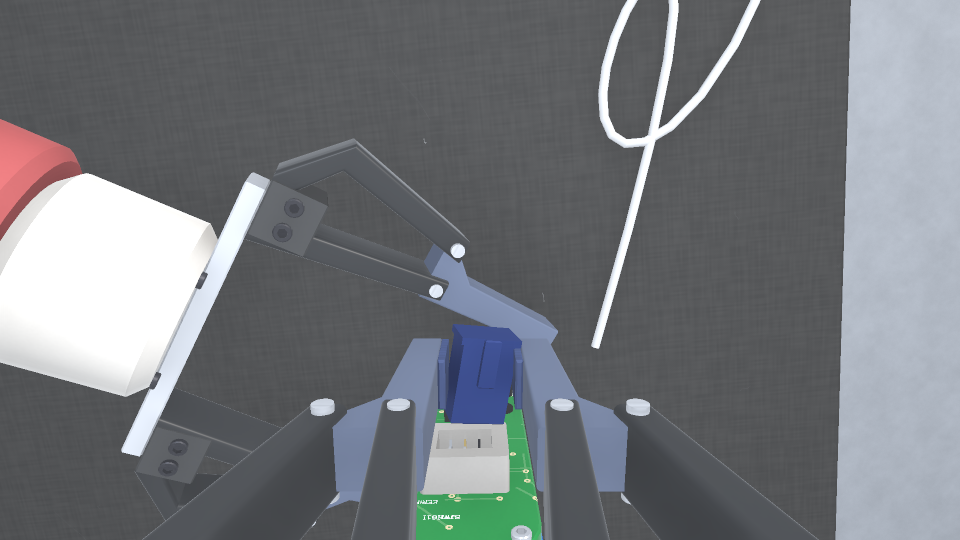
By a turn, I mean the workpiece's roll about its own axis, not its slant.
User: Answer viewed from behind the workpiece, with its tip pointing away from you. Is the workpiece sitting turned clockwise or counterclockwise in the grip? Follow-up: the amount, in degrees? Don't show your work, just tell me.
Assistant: 16° counterclockwise

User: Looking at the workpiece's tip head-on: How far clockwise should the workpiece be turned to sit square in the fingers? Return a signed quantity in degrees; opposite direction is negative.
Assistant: -16

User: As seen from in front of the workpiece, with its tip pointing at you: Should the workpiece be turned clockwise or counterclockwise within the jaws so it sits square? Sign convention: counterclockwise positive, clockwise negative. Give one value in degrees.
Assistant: +16
